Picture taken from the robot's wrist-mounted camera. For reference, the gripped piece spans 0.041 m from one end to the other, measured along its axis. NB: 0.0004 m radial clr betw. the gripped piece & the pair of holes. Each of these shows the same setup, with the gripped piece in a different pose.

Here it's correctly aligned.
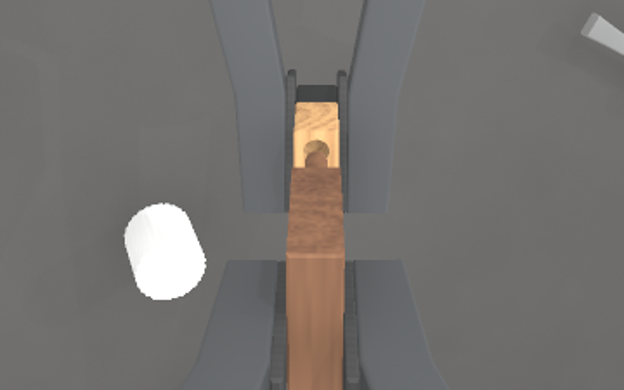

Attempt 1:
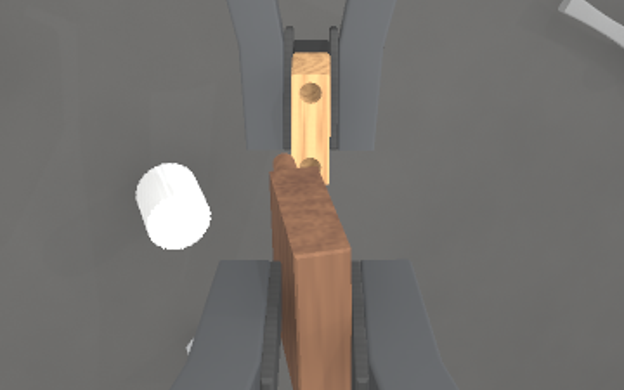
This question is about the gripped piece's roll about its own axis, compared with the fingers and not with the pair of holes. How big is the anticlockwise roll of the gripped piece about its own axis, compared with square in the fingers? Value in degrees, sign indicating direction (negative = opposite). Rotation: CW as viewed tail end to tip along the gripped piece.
+2
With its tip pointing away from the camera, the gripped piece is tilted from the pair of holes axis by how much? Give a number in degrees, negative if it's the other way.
+1
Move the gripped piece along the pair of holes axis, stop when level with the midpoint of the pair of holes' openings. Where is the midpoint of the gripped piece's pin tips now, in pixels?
[289, 137]

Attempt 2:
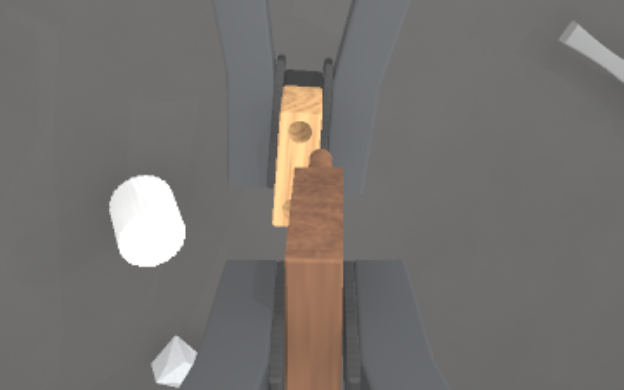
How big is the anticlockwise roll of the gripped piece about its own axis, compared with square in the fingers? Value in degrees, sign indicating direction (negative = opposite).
0
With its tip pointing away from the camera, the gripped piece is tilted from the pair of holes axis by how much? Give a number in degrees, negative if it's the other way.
-1
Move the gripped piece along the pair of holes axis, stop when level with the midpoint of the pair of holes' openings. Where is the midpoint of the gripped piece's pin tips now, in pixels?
[321, 159]

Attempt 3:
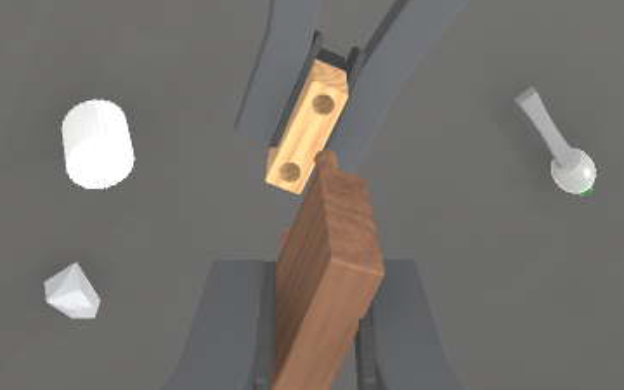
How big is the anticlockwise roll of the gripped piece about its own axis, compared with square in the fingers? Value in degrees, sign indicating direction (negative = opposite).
-21
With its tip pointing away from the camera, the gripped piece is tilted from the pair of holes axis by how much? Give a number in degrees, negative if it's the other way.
-3
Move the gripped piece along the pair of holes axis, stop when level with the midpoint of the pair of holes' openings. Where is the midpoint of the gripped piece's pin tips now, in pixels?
[309, 132]

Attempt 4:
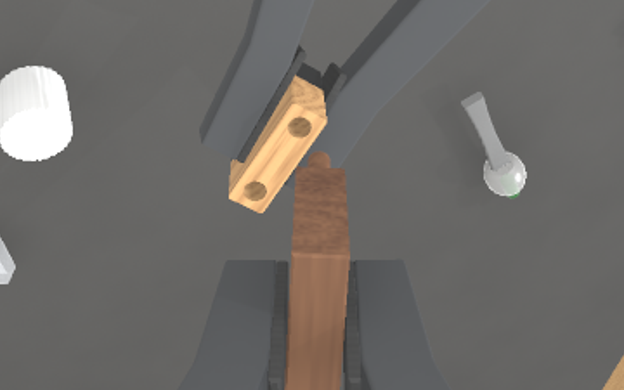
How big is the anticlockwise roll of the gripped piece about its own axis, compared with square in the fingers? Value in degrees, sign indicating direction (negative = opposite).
-3
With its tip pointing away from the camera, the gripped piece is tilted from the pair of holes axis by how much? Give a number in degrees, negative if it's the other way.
+5
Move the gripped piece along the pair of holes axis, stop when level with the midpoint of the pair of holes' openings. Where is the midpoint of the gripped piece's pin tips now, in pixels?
[311, 149]

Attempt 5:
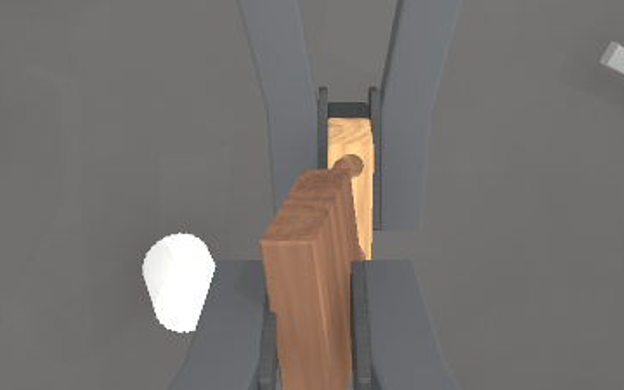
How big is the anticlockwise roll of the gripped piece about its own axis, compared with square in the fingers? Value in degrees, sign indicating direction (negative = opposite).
+8
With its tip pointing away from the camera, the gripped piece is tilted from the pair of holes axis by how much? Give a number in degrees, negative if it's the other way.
+2
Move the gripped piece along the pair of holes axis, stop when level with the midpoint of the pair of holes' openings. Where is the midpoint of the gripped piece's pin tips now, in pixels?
[349, 209]

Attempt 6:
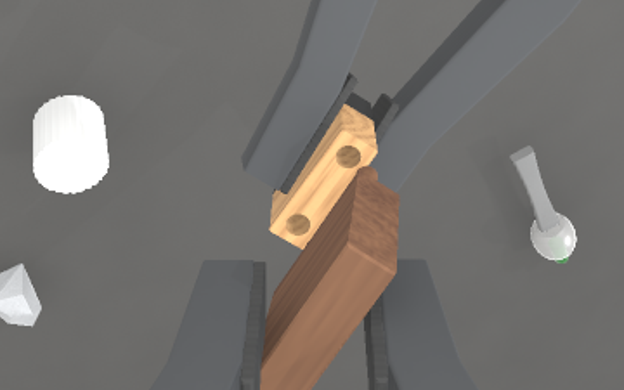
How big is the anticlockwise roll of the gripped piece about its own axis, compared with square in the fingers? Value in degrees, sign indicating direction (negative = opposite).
-31
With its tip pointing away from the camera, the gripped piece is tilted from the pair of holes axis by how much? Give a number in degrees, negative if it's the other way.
+5
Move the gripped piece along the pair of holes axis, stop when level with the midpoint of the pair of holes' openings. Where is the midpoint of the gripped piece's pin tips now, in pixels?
[340, 193]

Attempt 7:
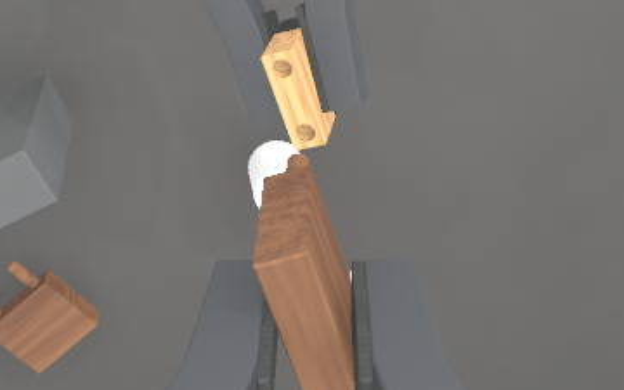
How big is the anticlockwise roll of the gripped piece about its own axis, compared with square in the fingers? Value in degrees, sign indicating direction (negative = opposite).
+18
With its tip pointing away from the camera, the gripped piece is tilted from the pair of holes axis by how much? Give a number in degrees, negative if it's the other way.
+8
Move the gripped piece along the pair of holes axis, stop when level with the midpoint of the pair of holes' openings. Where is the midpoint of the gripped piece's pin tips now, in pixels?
[350, 88]
